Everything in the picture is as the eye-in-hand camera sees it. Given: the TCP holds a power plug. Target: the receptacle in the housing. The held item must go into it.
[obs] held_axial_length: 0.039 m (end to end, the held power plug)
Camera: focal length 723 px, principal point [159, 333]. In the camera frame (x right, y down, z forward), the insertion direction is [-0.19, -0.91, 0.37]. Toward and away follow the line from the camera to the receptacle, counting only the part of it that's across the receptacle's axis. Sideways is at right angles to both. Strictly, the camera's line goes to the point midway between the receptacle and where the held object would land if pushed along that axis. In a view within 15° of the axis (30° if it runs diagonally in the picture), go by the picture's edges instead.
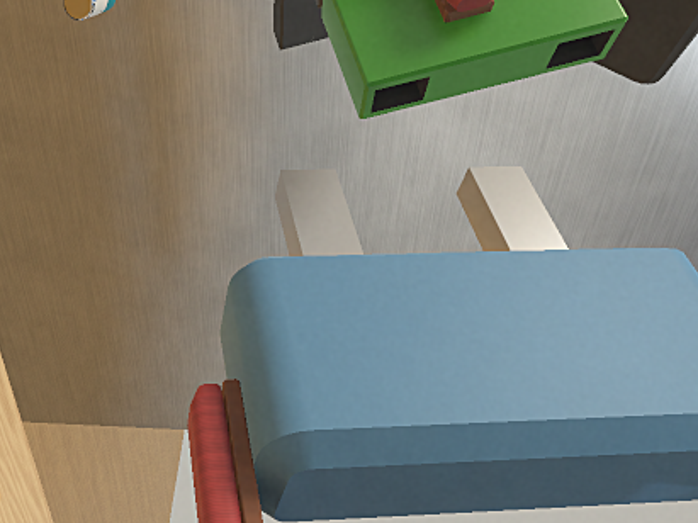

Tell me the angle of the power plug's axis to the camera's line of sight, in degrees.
46

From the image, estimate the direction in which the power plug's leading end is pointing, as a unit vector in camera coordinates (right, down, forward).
[-0.07, -0.80, 0.60]

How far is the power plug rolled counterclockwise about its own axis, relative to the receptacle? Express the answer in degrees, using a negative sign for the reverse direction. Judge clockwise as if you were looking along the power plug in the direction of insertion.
-13

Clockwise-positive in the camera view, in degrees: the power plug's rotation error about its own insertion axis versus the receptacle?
13°

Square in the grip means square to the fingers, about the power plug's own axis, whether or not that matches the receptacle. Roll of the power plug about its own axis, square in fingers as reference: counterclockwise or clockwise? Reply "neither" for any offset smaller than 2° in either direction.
neither

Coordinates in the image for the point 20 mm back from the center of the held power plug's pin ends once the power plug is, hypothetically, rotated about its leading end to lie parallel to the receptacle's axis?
[455, 334]

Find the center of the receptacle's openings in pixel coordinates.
[488, 72]

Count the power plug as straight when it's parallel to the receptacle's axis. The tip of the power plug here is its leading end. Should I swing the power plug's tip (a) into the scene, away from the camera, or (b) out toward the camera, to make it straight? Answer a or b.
b

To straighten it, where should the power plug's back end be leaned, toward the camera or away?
It should be leaned away from the camera.

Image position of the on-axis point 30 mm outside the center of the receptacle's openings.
[590, 290]

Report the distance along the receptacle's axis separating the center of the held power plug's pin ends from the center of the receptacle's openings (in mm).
12

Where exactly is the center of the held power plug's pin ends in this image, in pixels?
[396, 178]

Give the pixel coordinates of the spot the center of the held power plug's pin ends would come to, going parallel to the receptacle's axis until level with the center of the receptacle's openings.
[366, 100]

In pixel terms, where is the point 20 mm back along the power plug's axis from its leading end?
[450, 311]

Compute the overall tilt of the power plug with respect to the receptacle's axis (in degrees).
16
